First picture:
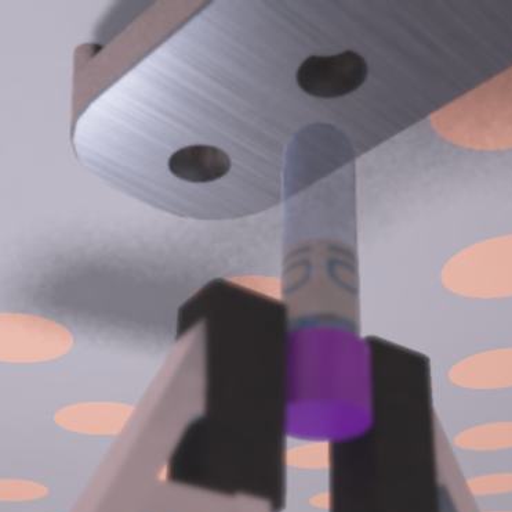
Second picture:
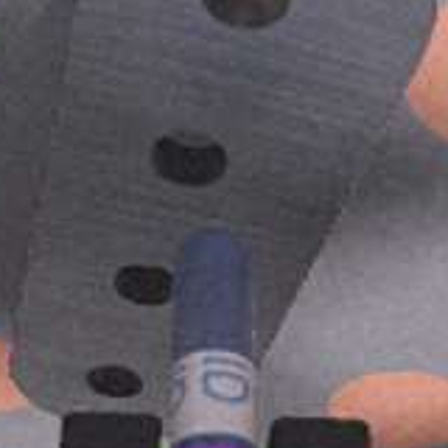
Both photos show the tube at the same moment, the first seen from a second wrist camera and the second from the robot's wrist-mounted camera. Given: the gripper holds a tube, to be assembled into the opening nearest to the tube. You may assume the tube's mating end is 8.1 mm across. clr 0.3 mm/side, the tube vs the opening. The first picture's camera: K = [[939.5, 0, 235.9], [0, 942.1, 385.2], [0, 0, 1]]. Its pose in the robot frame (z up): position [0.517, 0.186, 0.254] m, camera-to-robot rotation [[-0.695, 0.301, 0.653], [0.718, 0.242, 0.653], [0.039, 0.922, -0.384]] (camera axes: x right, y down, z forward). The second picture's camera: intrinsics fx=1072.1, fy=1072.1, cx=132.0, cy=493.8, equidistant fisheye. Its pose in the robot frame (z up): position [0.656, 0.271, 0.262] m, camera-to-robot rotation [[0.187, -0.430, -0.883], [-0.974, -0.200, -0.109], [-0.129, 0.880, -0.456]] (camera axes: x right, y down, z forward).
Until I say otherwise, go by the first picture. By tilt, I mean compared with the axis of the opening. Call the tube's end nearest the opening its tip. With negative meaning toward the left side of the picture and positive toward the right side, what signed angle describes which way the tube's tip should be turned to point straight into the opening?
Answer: -3°
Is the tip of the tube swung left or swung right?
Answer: It's swung right.
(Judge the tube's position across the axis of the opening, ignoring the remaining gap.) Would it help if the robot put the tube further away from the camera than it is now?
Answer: Yes
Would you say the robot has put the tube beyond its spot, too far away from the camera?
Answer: No
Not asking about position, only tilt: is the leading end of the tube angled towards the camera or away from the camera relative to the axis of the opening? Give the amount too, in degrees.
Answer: 4° away
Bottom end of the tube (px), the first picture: [318, 132]
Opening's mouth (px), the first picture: [332, 74]
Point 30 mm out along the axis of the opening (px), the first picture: [353, 294]
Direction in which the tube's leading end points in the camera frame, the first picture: [0.03, -0.89, 0.45]
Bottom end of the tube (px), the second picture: [212, 235]
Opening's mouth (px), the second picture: [188, 159]
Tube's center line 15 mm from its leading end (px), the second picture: [213, 353]
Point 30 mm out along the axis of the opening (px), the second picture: [157, 381]
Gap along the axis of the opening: 10.4 mm
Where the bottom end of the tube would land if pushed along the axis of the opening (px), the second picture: [219, 166]
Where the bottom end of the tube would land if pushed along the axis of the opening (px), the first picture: [312, 60]
